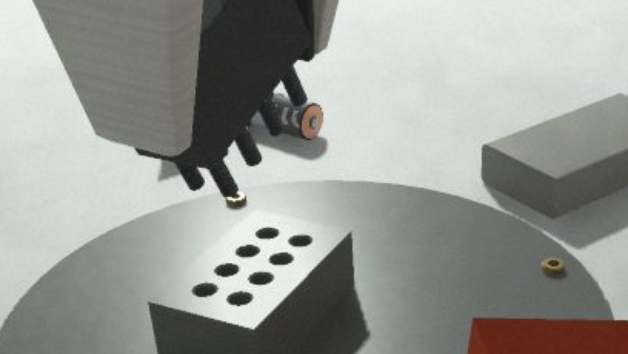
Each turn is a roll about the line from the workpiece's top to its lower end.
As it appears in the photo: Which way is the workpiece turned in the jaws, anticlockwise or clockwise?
Clockwise
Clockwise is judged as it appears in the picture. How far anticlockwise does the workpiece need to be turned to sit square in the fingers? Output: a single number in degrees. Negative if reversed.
+8
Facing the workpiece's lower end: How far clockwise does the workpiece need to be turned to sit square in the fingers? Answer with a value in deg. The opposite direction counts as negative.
+8
